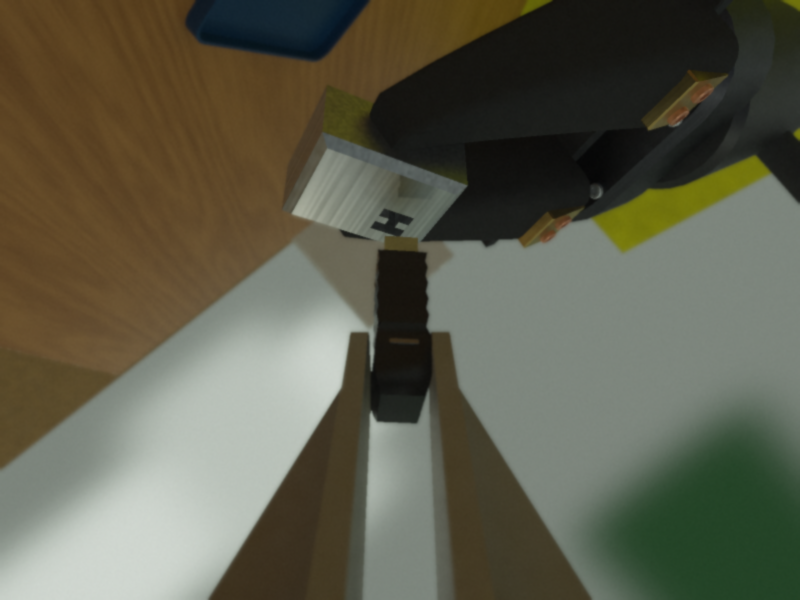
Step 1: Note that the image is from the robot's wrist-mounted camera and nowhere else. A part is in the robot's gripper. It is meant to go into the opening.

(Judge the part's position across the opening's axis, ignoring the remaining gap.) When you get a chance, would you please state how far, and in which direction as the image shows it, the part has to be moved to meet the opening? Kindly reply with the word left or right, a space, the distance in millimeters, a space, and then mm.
left 1.8 mm
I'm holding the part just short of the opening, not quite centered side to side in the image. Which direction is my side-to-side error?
Rightward.
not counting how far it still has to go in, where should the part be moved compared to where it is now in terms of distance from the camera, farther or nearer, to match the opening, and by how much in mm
farther, 0.7 mm
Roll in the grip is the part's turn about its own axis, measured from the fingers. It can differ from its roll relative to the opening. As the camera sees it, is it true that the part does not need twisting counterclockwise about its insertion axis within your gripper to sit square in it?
No
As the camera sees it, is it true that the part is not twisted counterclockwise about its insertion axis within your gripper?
Yes
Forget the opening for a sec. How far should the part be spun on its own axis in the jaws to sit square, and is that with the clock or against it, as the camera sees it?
5 degrees against the clock
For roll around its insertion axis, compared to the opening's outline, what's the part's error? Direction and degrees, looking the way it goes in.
Counterclockwise 21°
